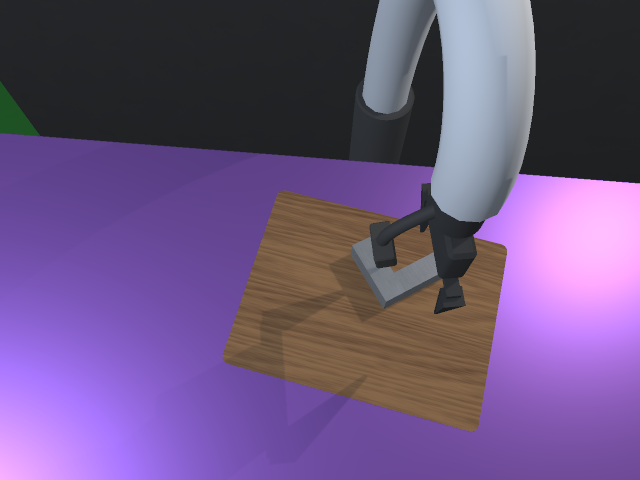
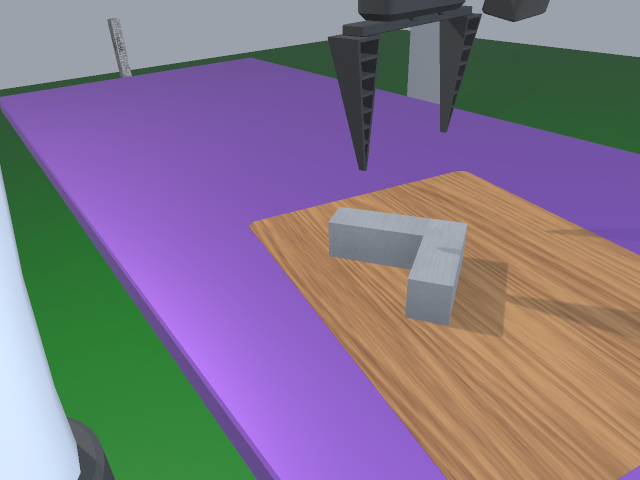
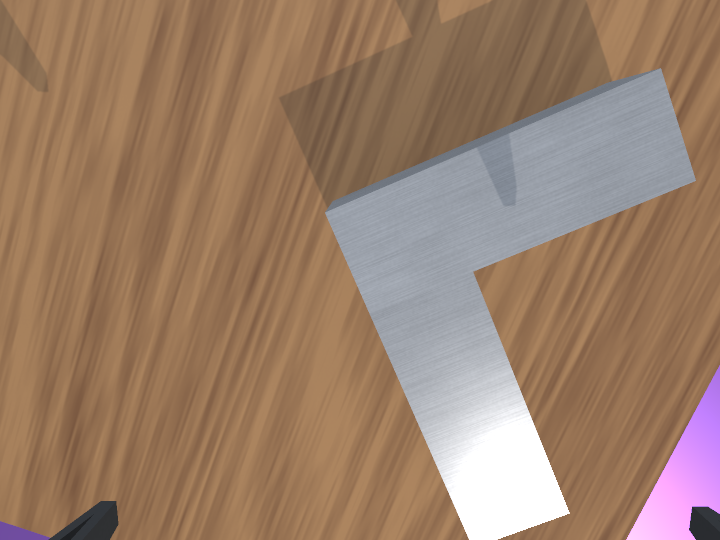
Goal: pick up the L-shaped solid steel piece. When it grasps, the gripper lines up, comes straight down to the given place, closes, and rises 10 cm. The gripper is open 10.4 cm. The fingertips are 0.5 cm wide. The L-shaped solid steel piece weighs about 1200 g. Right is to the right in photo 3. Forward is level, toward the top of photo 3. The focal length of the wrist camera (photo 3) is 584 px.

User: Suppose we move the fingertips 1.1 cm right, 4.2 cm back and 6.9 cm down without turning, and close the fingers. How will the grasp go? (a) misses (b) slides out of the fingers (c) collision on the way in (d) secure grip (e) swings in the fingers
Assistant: b

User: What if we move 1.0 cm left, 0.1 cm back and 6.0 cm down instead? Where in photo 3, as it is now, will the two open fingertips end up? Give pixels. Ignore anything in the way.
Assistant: (172, 385) and (540, 387)
